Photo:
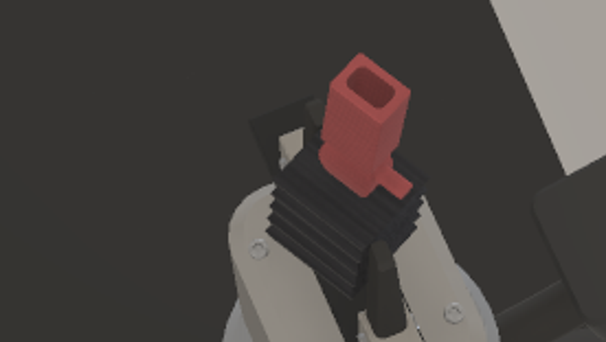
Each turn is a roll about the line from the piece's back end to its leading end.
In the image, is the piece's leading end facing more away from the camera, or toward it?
toward
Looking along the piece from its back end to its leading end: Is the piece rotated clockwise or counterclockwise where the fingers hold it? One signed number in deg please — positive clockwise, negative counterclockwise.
28
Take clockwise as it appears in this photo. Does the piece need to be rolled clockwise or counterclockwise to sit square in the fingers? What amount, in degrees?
clockwise, 28 degrees
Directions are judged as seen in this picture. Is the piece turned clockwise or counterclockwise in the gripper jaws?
counterclockwise
